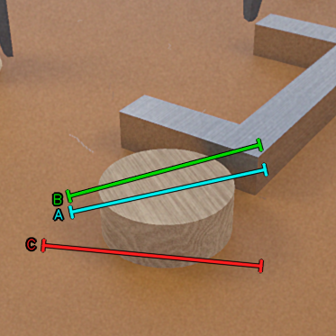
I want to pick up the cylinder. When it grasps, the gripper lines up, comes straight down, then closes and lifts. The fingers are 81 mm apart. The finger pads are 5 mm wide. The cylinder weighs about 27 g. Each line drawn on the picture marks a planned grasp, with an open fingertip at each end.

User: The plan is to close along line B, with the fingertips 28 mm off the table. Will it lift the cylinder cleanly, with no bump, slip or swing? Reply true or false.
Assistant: false
